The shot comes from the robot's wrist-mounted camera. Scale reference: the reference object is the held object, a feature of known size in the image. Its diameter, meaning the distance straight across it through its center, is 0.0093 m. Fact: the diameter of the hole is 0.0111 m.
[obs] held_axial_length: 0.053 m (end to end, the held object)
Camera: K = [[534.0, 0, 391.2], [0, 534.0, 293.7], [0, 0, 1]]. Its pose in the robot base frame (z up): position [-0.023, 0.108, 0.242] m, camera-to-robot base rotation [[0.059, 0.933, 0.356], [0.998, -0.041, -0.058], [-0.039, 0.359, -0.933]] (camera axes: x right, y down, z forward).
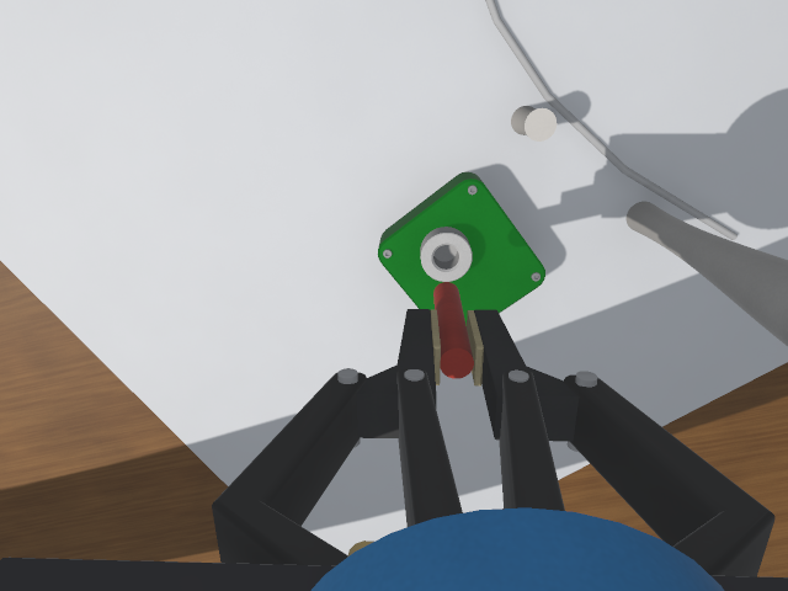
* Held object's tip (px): [446, 293]
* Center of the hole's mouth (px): [446, 257]
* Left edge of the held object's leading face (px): [433, 296]
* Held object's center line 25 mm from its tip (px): [450, 321]
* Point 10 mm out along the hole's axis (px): [447, 265]
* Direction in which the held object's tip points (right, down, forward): [0.04, -0.36, 0.93]
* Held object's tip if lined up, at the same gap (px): [452, 290]
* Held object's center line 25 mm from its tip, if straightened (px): [450, 321]
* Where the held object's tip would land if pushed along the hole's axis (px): [441, 261]

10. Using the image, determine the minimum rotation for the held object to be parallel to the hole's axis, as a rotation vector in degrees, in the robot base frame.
[0, 0, 0]

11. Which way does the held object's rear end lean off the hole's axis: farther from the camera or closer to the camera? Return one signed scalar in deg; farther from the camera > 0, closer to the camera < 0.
0

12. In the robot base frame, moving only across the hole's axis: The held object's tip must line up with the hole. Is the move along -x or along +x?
-x

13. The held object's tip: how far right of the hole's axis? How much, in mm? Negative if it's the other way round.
-2.5

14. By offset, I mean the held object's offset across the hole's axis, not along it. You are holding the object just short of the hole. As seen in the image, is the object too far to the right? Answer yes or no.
No

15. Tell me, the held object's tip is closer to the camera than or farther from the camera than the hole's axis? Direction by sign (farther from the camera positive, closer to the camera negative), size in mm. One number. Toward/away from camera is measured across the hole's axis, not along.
+1.0

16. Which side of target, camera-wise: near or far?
Far.

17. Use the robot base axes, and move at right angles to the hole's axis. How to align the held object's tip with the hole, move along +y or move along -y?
+y
